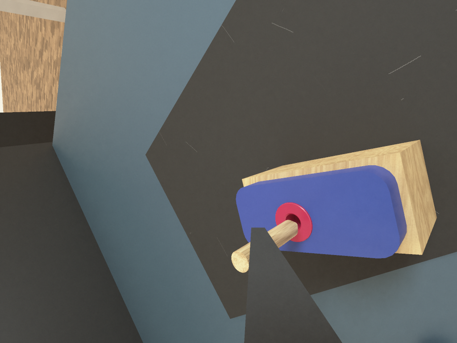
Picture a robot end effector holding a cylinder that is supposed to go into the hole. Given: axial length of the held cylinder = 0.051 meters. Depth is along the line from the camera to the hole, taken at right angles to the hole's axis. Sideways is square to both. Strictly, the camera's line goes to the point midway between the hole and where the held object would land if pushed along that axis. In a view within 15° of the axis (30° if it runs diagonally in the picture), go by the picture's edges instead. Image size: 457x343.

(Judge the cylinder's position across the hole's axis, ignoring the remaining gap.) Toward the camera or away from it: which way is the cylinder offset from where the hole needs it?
Toward
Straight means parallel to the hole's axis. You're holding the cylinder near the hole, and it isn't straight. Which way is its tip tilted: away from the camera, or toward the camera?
away
